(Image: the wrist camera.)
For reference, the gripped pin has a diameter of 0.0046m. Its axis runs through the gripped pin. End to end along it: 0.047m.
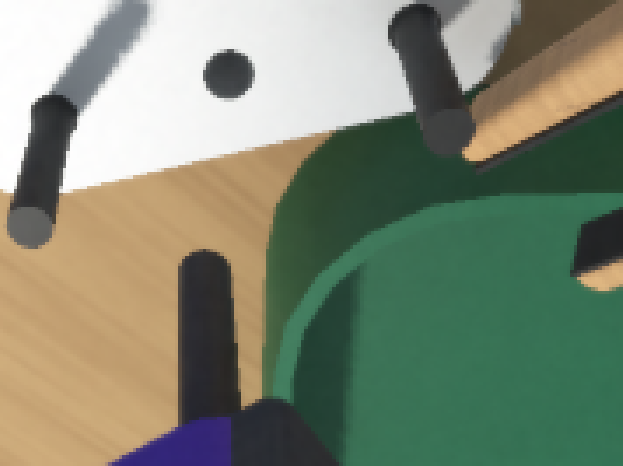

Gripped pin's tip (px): (204, 273)
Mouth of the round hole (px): (229, 75)
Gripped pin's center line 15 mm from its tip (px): (208, 370)
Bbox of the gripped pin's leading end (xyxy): [178, 249, 231, 296]
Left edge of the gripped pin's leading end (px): (178, 274)
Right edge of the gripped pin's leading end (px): (231, 272)
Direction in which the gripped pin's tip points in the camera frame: [0.01, -0.63, 0.78]
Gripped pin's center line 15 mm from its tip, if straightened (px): (204, 377)
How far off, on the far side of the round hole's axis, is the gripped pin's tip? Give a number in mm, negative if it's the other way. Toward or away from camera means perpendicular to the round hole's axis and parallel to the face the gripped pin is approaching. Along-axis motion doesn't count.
1.7
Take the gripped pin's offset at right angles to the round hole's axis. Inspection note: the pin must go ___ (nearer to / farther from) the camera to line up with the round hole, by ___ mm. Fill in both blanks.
Nearer to, 1.7 mm
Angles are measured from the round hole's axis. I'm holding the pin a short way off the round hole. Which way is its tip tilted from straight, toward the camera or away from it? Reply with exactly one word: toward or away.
away
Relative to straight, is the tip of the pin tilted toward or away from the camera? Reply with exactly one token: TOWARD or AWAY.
AWAY
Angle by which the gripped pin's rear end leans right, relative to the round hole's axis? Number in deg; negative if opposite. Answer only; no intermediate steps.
1
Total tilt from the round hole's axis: 3 degrees
